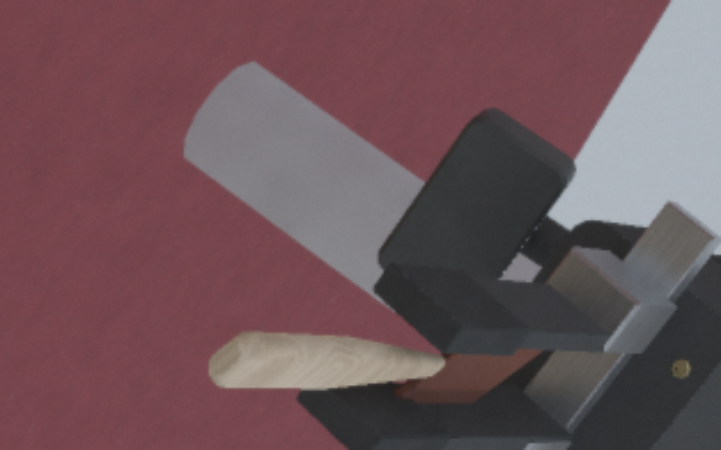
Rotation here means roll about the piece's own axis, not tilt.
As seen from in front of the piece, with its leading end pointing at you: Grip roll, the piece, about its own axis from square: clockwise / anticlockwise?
Clockwise

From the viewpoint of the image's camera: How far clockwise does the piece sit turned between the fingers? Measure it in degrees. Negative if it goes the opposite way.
17
